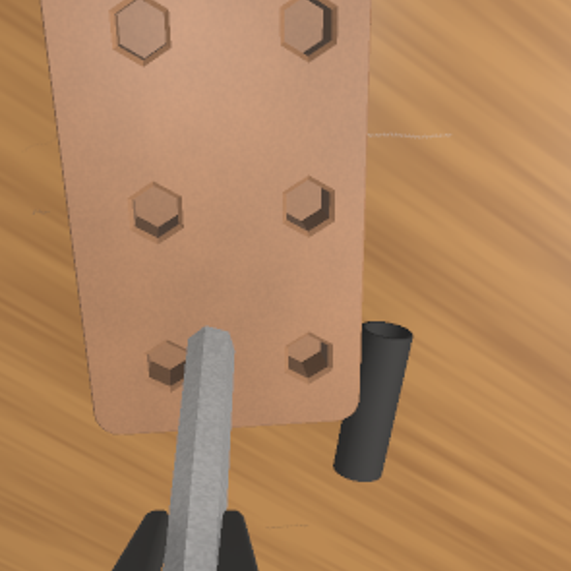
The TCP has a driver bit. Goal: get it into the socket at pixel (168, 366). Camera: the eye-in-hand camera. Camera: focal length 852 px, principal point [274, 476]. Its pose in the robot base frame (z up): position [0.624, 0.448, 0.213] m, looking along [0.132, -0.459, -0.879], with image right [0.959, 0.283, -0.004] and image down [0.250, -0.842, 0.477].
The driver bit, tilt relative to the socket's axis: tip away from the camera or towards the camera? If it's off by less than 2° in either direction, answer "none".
Towards
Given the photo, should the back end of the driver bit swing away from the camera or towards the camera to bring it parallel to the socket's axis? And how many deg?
Towards, 19°
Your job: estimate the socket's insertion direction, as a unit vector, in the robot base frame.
[-0.11, -0.03, -0.99]
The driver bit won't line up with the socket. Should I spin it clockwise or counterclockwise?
Spin it 12° clockwise.
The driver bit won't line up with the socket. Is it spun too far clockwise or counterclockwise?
It's spun 12° too far counterclockwise.
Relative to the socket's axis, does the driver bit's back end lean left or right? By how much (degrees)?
Left, 6°
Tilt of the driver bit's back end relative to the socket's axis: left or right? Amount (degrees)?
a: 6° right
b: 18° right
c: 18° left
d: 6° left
d
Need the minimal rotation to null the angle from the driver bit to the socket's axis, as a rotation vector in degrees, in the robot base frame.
[-20, 0, 2]
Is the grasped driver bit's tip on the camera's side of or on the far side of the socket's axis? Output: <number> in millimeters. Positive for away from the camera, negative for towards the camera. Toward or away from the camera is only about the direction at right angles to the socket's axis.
-11
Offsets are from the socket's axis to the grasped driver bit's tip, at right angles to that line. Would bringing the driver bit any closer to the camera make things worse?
Yes
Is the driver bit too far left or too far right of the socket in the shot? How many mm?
Right, 9 mm
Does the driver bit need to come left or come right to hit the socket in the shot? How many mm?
Left, 9 mm
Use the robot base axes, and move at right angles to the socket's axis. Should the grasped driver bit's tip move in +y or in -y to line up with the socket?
-y
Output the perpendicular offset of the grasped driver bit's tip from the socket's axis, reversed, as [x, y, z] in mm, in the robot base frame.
[-5.5, -12.8, 1.0]
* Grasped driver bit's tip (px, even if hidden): [211, 342]
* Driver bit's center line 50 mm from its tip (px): [195, 548]
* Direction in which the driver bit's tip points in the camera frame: [0.00, -0.74, 0.68]
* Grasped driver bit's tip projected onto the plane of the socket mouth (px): [208, 316]
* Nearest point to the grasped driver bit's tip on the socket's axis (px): [168, 396]
